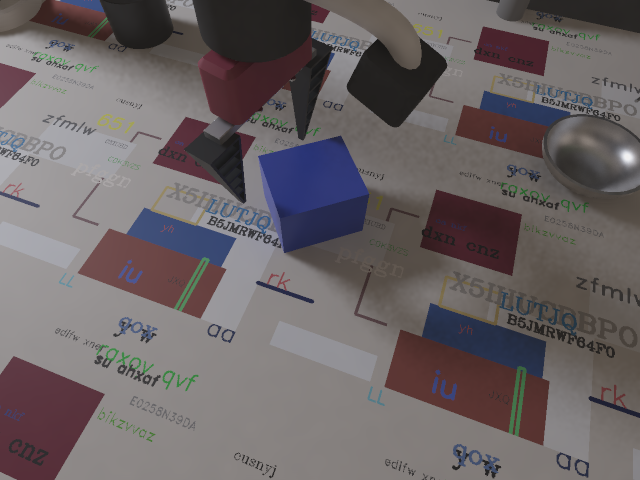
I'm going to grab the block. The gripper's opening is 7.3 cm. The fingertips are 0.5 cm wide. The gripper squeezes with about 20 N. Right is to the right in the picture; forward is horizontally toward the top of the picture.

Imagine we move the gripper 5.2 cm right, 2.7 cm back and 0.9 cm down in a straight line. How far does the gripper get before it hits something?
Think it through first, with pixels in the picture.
Path of the gripper's tip: [273, 168] to [340, 203]
Height above the table: 4.0 cm to 3.1 cm
After 1.9 cm, a finger hits the block at [325, 139].
Answer: About 1.9 cm
